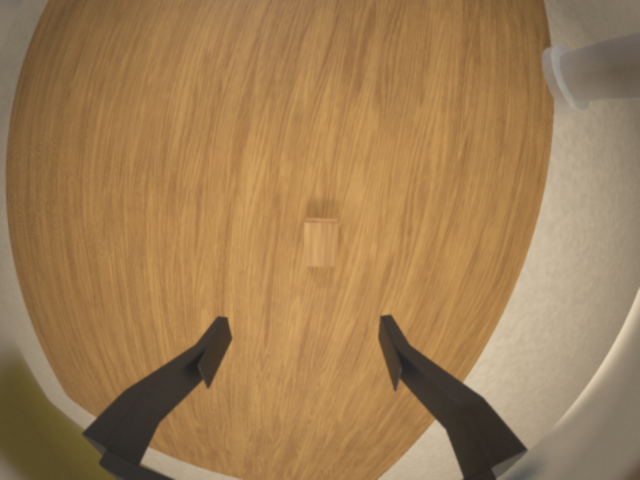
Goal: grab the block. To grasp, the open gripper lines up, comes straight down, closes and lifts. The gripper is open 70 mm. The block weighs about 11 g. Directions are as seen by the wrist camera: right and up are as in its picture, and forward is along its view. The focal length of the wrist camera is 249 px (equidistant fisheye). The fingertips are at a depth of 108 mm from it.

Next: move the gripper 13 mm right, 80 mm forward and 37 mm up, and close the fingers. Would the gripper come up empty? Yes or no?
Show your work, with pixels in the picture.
Open fingertips: (280, 247) and (372, 244)
Their height above the table: 25 mm
Way in: clear.
Between the pads: nothing. They close 6 mm short of it.
Answer: Yes

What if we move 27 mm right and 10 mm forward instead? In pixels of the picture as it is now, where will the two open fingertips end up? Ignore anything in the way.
(288, 324) and (424, 317)

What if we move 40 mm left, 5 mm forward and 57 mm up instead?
(163, 211) and (291, 202)

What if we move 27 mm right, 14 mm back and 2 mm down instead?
(282, 347) and (444, 335)

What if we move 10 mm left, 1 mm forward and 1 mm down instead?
(212, 328) and (357, 329)
